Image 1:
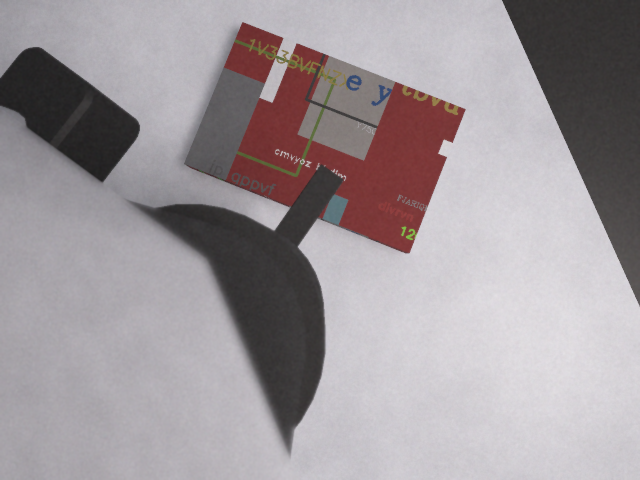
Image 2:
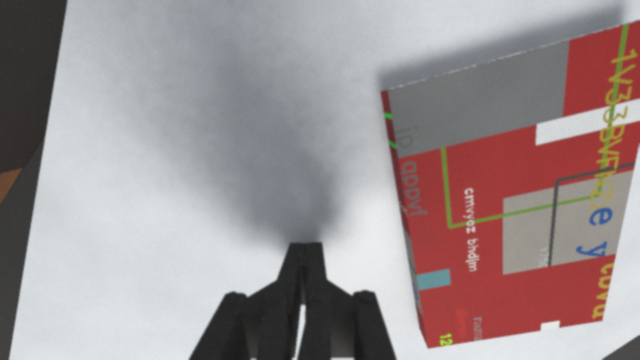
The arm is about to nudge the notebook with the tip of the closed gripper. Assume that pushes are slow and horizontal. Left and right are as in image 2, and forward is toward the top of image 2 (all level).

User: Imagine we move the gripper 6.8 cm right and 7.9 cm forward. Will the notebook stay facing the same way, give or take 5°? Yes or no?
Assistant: No
